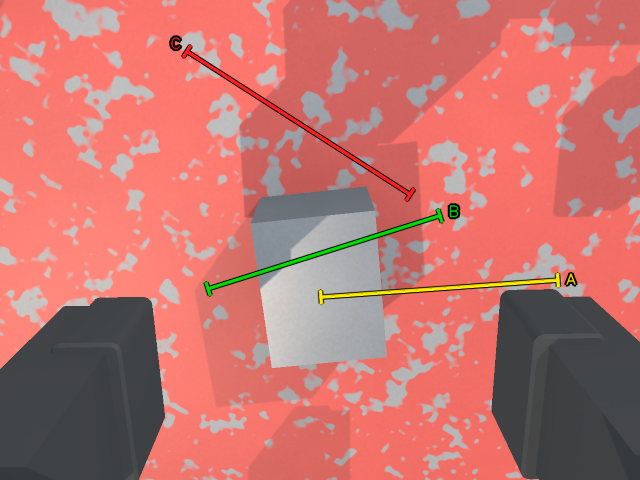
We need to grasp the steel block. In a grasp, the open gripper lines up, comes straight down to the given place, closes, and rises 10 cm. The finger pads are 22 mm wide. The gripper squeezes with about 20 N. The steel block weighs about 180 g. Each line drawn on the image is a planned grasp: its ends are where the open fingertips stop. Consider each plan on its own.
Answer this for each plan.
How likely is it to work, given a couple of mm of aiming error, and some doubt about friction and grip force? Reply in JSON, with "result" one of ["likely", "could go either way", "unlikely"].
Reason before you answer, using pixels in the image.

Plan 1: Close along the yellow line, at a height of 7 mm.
Open fingertips: (320, 297) and (557, 280)
Way in: a finger hits the steel block at (311, 277).
Answer: {"result": "unlikely"}

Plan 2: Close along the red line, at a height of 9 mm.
Open fingertips: (186, 51) and (410, 194)
Way in: clear.
The fingers overlap it by 14 mm from their tips.
They meet a corner or a slope.
That's too steep for friction to hold.
Answer: {"result": "unlikely"}
